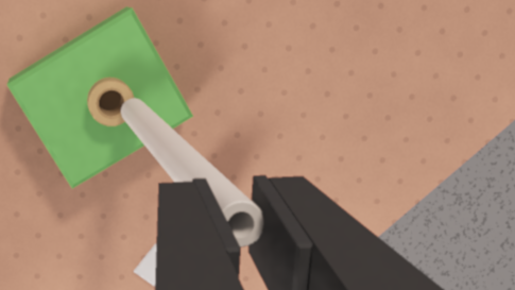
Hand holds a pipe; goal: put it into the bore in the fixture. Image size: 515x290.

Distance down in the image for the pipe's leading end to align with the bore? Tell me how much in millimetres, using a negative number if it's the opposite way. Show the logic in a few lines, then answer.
Leading end at (133, 111), bore at (111, 103)
Gap along the axis ≈ 1.4 mm
Pushed straight in, it lands at (133, 110)
Its miss has a component of 7.2 px down in the image
Scale that way ≈ 3.18 px/mm
Offset = 7.2 / 3.18 = 2.3 mm
So: -2.3
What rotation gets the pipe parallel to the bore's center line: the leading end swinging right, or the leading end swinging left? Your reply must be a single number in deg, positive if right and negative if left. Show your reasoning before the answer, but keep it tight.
Leading end at (133, 111)
50 mm back along its center line: (161, 140)
If it were straight, that would be at (155, 141)
The difference has a component of 5.8 px right
At about 3.94 px/mm, that's 5.8 / 3.94 = 1.5 mm
Its tail end leans asin(1.5 / 50) = 2° that way, so its leading end points left
So: 2
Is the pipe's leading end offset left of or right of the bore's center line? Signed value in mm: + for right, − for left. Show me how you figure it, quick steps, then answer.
Leading end at (133, 111), bore at (111, 103)
Gap along the axis ≈ 1.4 mm
Pushed straight in, it lands at (133, 110)
Its miss has a component of 21.5 px right
Scale that way ≈ 3.18 px/mm
Offset = 21.5 / 3.18 = 6.8 mm
So: 6.8
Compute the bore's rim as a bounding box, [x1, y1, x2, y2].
[98, 90, 124, 116]
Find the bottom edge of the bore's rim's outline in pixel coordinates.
(111, 116)
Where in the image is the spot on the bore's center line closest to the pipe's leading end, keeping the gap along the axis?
(112, 104)
